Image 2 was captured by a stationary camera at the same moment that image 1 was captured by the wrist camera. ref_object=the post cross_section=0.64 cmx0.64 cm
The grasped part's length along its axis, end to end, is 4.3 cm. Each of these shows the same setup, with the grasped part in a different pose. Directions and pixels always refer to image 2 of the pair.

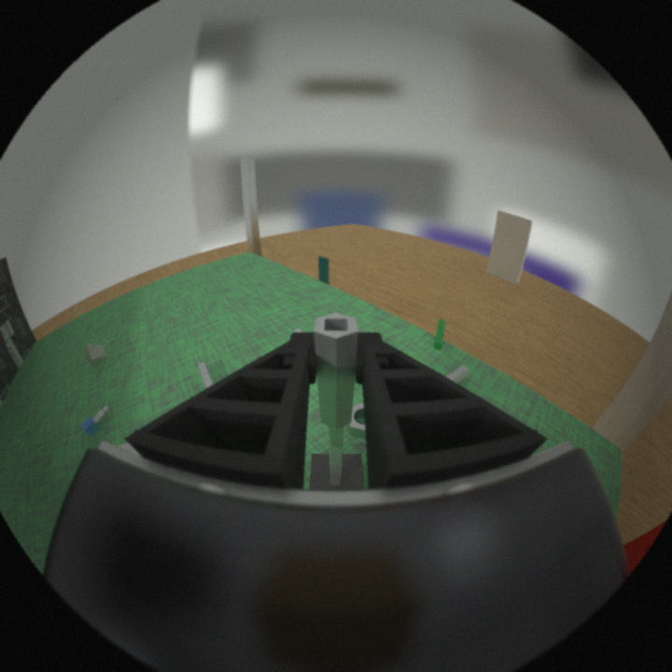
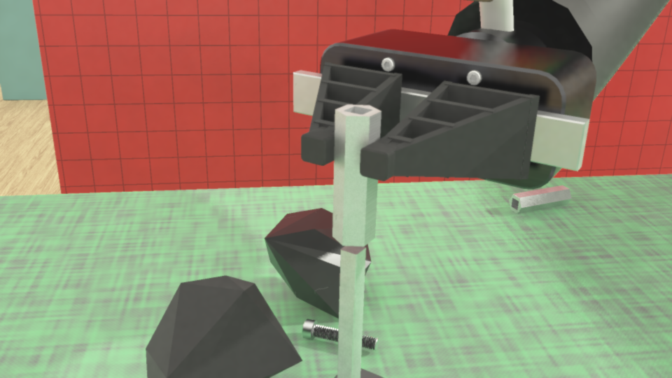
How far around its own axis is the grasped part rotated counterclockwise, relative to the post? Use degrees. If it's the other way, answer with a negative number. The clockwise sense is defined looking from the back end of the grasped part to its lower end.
0
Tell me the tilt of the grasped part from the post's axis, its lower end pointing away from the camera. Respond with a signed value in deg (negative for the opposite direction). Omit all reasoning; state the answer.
0
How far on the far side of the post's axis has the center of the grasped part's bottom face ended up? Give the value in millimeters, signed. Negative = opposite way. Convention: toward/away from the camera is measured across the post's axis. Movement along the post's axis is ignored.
0
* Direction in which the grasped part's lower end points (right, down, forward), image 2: [-0.02, 0.92, 0.38]

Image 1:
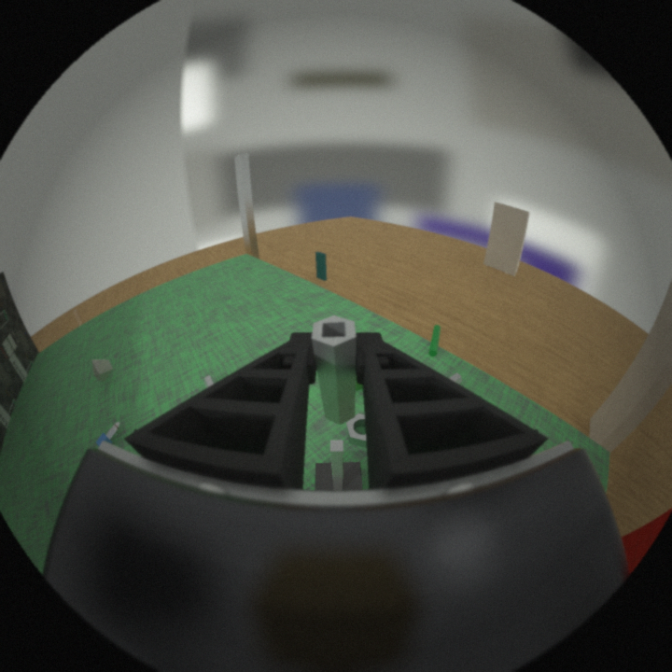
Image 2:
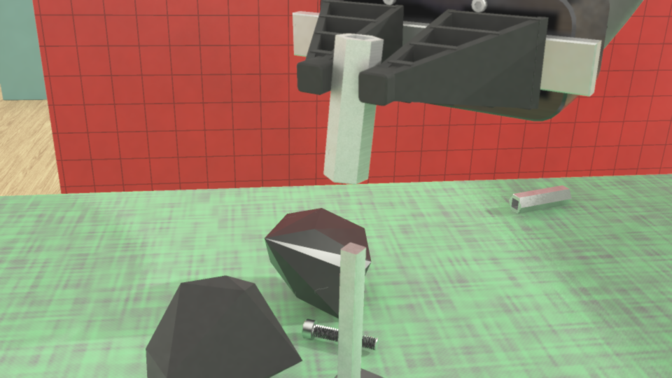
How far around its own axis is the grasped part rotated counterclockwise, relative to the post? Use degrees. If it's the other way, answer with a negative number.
-1
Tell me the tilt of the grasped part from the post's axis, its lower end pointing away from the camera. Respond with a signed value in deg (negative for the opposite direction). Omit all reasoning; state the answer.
-2
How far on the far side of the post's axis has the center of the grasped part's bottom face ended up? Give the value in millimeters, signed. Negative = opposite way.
-2
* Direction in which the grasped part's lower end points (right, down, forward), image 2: [-0.09, 0.93, 0.35]
